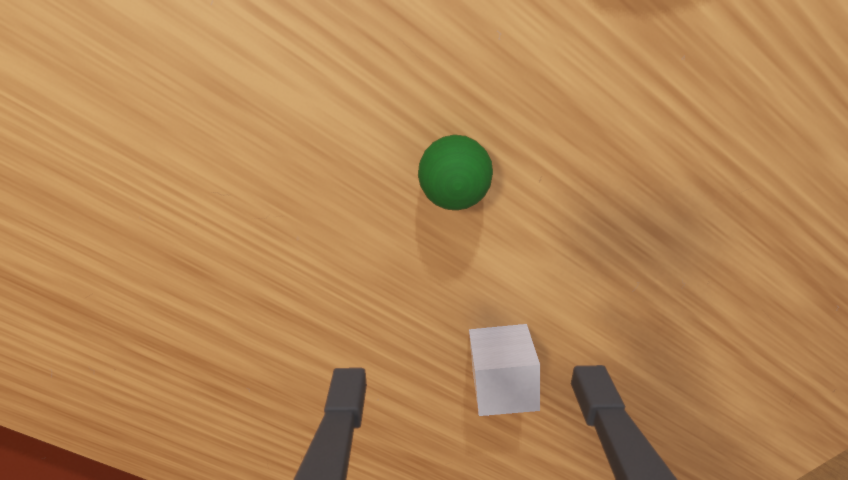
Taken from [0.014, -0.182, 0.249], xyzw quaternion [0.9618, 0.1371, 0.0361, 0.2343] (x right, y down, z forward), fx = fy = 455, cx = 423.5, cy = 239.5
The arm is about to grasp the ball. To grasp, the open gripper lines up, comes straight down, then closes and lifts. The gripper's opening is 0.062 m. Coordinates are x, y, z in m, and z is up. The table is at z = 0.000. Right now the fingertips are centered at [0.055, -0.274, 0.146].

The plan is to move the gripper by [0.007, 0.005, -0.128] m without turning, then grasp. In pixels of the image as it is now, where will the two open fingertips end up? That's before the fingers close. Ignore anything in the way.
[405, 202] and [518, 201]

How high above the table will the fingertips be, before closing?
0.019 m

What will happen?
A finger catches its edge, and pushes it aside.

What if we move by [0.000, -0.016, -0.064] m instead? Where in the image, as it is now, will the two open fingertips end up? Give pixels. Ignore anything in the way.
[373, 297] and [513, 296]

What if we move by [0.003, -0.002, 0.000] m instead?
[373, 383] and [577, 381]
